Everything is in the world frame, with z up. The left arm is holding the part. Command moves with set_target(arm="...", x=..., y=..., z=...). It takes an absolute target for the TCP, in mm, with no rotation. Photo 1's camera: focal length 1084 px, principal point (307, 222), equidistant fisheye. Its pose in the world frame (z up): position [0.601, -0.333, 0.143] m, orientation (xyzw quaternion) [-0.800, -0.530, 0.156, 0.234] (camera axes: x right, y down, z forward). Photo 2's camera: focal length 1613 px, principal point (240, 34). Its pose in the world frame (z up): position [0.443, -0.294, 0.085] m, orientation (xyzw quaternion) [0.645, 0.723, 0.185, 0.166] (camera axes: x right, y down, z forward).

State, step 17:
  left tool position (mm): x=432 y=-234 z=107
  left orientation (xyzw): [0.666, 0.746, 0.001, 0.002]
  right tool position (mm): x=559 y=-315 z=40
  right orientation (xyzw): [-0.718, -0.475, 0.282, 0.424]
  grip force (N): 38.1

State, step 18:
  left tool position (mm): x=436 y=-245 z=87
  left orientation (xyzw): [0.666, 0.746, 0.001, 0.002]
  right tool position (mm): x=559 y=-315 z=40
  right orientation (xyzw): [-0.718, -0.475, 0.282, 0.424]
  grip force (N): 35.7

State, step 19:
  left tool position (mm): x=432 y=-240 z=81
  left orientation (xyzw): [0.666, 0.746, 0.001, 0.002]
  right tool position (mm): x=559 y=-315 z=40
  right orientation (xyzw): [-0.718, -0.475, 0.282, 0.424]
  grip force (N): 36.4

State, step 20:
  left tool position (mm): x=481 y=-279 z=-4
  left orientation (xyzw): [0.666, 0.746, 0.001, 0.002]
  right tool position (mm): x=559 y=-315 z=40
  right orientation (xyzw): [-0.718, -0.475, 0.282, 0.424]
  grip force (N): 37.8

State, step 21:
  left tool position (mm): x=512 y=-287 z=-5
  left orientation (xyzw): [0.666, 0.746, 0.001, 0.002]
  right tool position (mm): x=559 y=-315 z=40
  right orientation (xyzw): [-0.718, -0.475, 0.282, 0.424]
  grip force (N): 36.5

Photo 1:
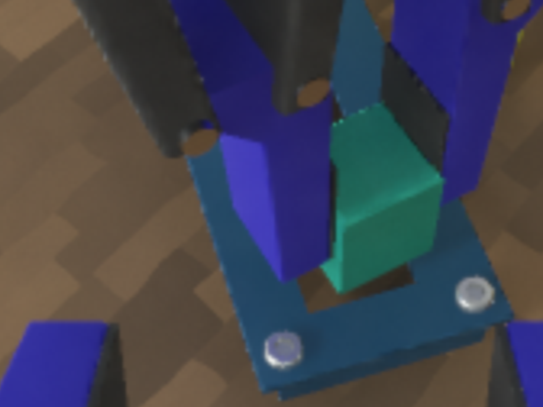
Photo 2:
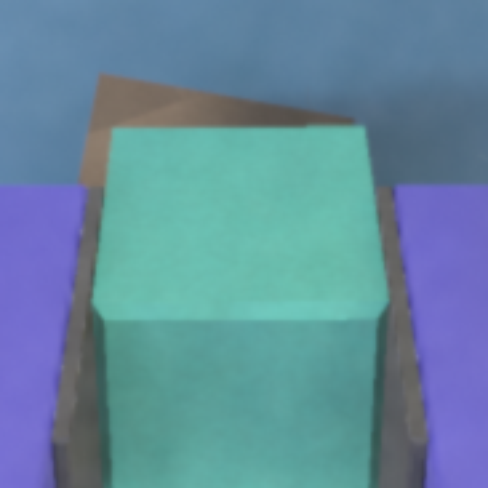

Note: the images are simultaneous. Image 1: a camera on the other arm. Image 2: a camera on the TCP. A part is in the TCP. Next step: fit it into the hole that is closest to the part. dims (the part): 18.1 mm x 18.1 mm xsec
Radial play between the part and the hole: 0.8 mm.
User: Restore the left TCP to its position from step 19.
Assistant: set_target(arm="left", x=432, y=-240, z=81)
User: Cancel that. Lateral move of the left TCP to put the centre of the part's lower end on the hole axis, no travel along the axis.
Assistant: set_target(arm="left", x=512, y=-290, z=-5)
